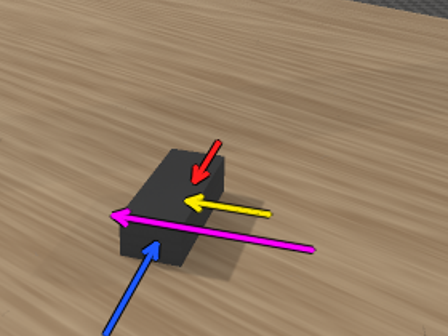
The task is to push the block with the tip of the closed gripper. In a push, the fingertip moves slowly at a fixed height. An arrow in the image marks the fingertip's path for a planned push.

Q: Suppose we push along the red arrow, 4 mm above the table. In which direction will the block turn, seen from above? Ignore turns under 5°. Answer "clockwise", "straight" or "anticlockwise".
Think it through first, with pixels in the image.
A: The push goes from (218, 142) to (194, 181).
In the image, it goes mostly down.
The center of mass is at (176, 202). Projected to the push's height, it's at (176, 211).
The push's line passes through the center of mass.
Pushing down, through the center of mass, slides it with almost no turn.
Answer: straight
